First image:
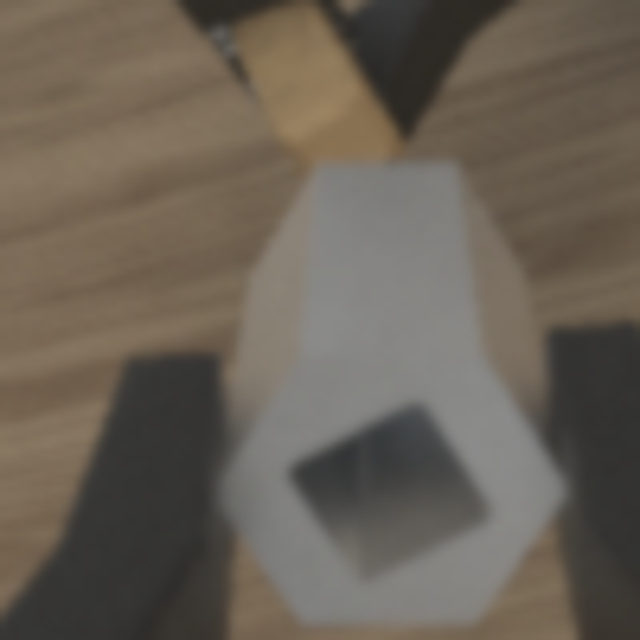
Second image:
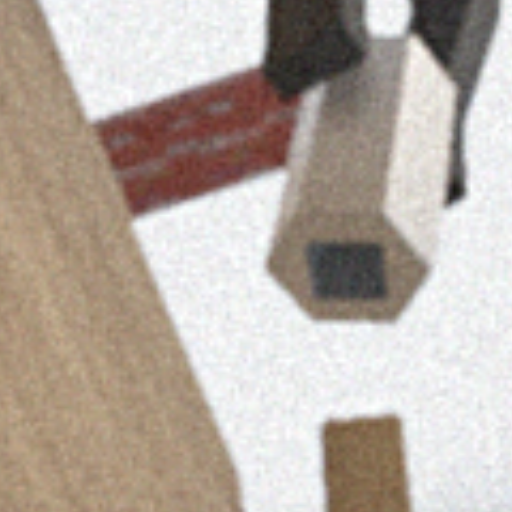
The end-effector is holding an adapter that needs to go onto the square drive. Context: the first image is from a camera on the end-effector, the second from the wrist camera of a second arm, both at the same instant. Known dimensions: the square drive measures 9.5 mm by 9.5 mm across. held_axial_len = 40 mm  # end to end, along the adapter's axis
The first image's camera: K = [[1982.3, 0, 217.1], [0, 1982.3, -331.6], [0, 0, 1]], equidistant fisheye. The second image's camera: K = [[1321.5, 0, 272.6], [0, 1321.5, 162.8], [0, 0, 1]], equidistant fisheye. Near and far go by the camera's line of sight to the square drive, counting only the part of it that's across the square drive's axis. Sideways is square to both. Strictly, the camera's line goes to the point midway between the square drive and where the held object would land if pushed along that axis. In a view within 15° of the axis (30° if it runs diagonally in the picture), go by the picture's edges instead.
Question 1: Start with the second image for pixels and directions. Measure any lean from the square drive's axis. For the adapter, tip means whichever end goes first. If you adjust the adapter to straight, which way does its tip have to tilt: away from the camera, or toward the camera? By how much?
Away from the camera, 7 degrees
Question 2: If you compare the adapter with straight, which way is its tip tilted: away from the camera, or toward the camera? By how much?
Toward the camera, 7 degrees
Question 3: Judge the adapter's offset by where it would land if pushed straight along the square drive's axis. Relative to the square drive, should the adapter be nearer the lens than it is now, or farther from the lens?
Nearer
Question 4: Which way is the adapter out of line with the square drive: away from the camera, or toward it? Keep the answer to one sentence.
It is out of line away from the camera.
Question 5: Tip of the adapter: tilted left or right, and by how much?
Left by 10°
